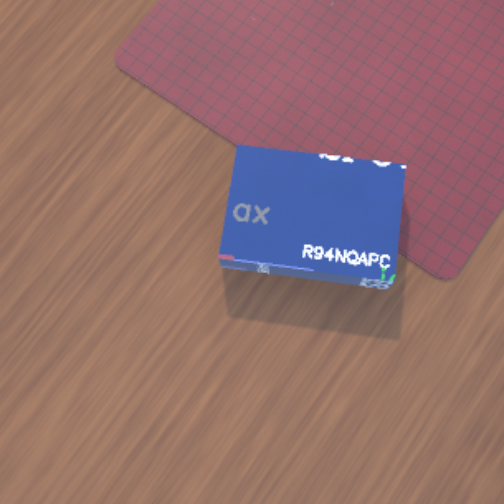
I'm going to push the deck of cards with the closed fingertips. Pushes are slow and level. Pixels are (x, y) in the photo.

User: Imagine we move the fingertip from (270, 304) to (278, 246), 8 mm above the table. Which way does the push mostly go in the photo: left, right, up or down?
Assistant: up

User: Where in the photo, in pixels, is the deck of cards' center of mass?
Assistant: (312, 216)

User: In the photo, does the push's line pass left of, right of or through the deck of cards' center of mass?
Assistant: Left of it

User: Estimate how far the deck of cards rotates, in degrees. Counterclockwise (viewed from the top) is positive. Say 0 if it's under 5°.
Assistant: -10
